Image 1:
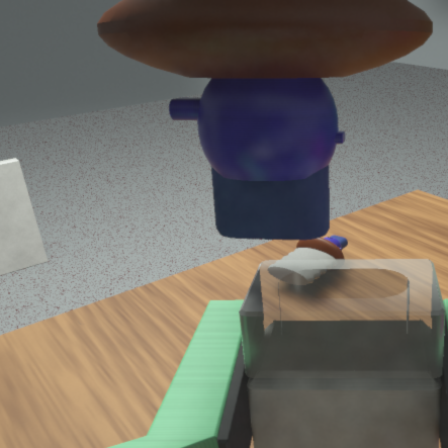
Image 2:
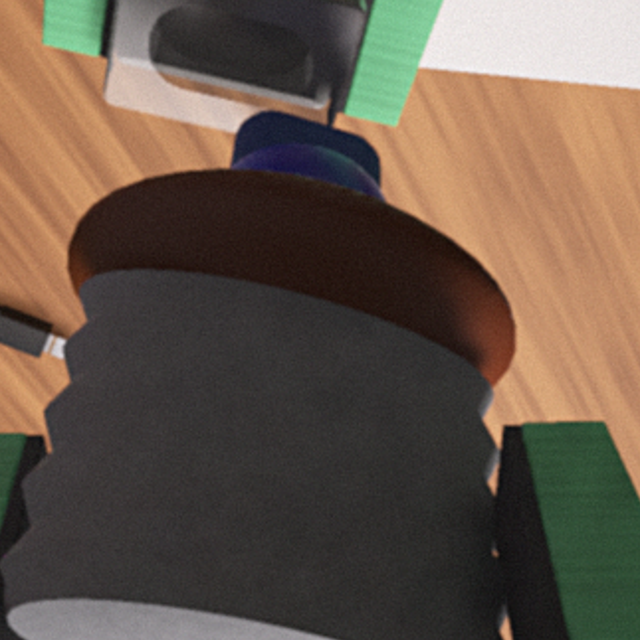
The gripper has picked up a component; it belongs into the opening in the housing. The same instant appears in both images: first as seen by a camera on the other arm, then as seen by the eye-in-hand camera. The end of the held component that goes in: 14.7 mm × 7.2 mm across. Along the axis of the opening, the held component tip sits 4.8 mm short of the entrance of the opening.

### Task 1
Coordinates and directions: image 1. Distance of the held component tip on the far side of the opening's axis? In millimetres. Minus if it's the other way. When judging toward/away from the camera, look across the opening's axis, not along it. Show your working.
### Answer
Image 1: leading end at (273, 231), opening at (343, 282)
Image 2: leading end at (308, 151), opening at (230, 58)
Let g be the gap along the axis, d the offset away from image 1's camera, and s the offset to the right in image 1
s ≈ -8.5 mm
In image 1 it looks 6.8 mm out along the axis: 0.91 g + 0.42 d + 0.03 s = 6.8
In image 2 it looks 7.5 mm out along the axis: 0.4 g + 0.91 d + 0.03 s = 7.5
Solving: g = 4.8 mm, d = 6.4 mm
=> 6.4

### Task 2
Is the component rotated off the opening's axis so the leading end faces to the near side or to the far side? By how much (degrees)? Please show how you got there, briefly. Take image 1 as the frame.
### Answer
Leading end at (273, 231)
20 mm back along its center line: (265, 67)
If it were straight, that would be at (260, 67)
The difference has a component of 1.1 px to the far side
At about 0.82 px/mm, that's 1.1 / 0.82 = 1.3 mm
Its tail end leans asin(1.3 / 20) = 4° that way, so its leading end points to the near side
=> near side, 4°

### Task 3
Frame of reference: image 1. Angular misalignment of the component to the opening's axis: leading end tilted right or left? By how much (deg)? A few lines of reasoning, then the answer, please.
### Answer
Leading end at (273, 231)
20 mm back along its center line: (265, 67)
If it were straight, that would be at (260, 67)
The difference has a component of 5.2 px right
At about 8.66 px/mm, that's 5.2 / 8.66 = 0.6 mm
Its tail end leans asin(0.6 / 20) = 2° that way, so its leading end points left
=> left, 2°

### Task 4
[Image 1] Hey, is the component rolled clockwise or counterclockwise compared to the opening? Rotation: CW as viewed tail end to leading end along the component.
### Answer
clockwise

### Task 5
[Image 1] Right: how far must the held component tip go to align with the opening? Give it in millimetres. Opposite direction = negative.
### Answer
8.5

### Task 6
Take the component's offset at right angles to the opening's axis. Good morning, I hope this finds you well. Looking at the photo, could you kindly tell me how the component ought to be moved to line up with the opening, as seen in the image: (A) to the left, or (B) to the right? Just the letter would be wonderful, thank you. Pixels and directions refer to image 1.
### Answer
B

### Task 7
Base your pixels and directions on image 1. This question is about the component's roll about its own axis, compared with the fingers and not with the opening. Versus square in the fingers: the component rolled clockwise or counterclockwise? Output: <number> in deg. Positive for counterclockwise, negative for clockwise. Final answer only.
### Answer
-19
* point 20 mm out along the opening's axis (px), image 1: (338, 116)
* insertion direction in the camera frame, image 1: [0.03, 0.91, 0.40]
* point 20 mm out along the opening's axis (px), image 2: (217, 157)
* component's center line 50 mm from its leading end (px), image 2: (275, 550)
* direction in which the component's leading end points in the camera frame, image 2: [0.07, -0.71, 0.70]
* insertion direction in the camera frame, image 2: [0.03, -0.66, 0.75]
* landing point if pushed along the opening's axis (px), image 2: (308, 129)
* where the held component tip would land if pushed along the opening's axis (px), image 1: (275, 266)
